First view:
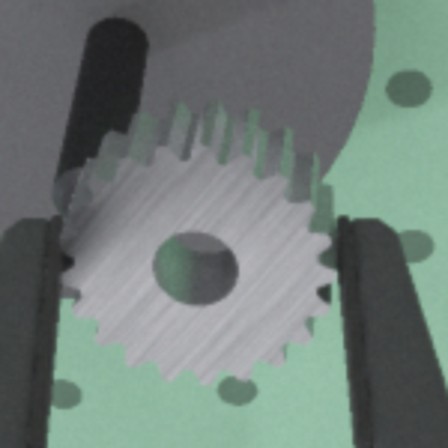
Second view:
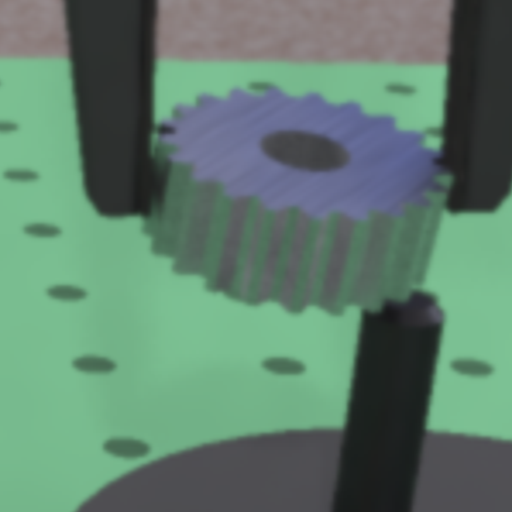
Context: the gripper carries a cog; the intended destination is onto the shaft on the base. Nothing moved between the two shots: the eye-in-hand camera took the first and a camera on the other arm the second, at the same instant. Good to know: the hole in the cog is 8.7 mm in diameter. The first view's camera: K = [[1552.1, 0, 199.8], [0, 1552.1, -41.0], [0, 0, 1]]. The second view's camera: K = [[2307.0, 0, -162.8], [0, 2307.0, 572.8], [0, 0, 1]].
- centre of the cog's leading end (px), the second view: (284, 243)
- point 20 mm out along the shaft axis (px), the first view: (63, 328)
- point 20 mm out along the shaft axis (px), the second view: (437, 103)
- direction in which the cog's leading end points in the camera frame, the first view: [0.11, -0.37, 0.92]
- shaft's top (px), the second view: (405, 299)
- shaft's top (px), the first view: (87, 203)
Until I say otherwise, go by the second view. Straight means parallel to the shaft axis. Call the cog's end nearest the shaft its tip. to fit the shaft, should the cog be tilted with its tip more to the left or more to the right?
right
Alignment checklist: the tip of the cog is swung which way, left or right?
left
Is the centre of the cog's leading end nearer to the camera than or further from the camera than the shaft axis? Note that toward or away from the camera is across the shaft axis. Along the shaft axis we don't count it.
nearer
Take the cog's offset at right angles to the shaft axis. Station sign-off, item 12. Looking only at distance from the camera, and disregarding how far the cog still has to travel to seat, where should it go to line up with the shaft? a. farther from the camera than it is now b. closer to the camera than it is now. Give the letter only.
a
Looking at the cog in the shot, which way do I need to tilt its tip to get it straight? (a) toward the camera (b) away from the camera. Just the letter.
a
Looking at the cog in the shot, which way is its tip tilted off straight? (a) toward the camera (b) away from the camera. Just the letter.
b
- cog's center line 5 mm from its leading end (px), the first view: (200, 242)
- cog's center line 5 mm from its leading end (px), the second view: (294, 197)
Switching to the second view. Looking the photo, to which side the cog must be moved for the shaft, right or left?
Right
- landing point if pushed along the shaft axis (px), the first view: (209, 178)
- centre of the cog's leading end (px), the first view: (206, 217)
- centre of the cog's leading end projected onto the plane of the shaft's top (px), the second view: (275, 308)
